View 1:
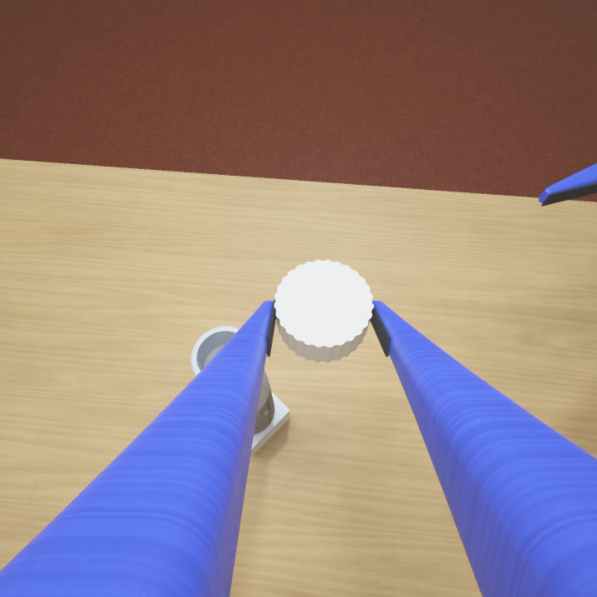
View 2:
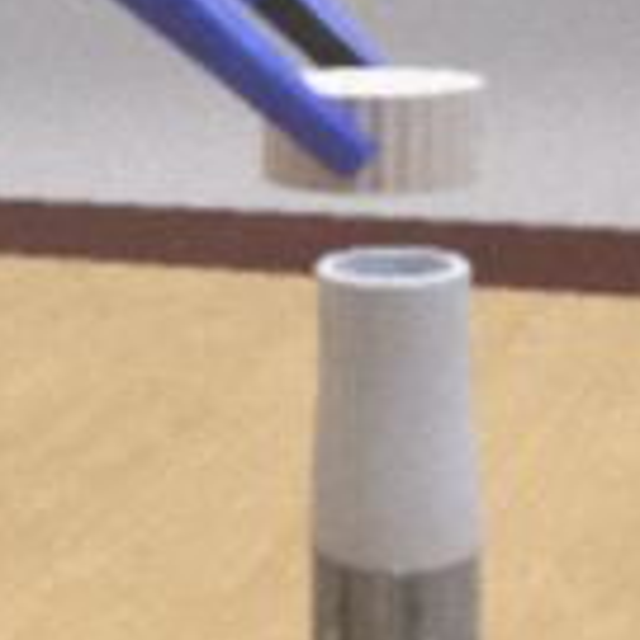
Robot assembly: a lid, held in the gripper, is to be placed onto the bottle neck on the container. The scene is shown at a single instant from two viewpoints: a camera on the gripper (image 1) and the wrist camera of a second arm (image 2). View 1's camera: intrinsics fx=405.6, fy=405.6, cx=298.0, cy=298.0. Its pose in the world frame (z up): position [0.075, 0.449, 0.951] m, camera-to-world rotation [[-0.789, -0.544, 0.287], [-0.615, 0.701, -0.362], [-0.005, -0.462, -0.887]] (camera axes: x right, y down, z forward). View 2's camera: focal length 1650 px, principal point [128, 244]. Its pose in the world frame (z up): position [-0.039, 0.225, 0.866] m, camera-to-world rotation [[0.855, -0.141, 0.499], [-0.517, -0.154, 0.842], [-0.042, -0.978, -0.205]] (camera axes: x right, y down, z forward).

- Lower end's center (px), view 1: [322, 319]
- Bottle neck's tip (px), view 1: [223, 355]
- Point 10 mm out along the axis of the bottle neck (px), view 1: [218, 345]
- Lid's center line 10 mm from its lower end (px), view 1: [323, 305]
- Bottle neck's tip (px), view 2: [391, 264]
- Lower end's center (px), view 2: [371, 177]
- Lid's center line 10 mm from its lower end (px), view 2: [372, 105]
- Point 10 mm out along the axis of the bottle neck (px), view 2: [391, 204]
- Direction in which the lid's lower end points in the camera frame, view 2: [0.02, 0.98, 0.20]
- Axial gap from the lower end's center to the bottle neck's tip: 20.7 mm
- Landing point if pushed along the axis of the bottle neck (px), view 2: [373, 322]
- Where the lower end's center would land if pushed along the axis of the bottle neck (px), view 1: [319, 342]
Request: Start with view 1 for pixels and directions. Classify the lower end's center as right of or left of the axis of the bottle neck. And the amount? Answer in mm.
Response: 36.5 mm right
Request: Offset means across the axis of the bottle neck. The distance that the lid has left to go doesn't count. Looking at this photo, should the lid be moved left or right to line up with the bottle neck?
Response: It should be moved left.
